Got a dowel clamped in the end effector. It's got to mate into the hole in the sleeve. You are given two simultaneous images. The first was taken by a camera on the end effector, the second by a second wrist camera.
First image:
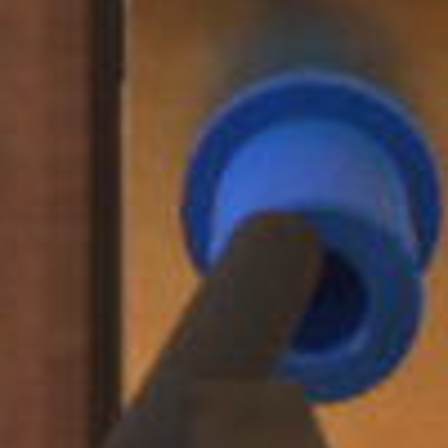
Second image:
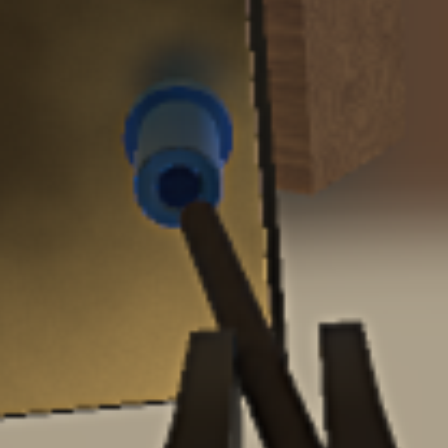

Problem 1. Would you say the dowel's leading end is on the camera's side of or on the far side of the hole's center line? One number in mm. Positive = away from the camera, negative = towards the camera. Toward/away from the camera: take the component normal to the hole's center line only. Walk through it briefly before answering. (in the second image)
The second image: tip at (198, 218), hole at (178, 188)
The first image: tip at (273, 255), hole at (314, 305)
Let g be the gap along the axis, d the offset away from the second image's camera, and s the offset to the right in the second image
s ≈ 2.4 mm
In the second image it looks 3.7 mm out along the axis: 0.35 g + 0.94 d - 0.02 s = 3.7
In the first image it looks -2.6 mm out along the axis: 0.27 g - 0.95 d - 0.13 s = -2.6
Solving: g = 2.4 mm, d = 3.1 mm
Final answer: 3.1

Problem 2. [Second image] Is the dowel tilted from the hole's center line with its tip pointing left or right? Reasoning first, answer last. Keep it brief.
Tip at (198, 218)
50 mm back along its center line: (277, 410)
If it were straight, that would be at (207, 420)
The difference has a component of 70.6 px right
At about 10.9 px/mm, that's 70.6 / 10.9 = 6.5 mm
Its rear end leans asin(6.5 / 50) = 7° that way, so its tip points left
Final answer: left

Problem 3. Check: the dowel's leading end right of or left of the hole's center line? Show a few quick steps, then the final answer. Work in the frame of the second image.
Tip at (198, 218), hole at (178, 188)
Gap along the axis ≈ 2.5 mm
Pushed straight in, it lands at (198, 211)
Its miss has a component of 19.2 px right
Scale that way ≈ 7.96 px/mm
Offset = 19.2 / 7.96 = 2.4 mm
Final answer: right
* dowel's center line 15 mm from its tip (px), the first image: (230, 337)
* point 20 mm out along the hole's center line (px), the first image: (320, 424)
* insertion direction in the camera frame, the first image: [0.06, -0.33, 0.94]
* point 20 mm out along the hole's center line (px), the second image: (178, 251)
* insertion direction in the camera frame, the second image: [-0.09, -0.50, 0.86]
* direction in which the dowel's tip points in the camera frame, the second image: [-0.22, -0.48, 0.85]
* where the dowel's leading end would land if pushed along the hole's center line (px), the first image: (273, 243)
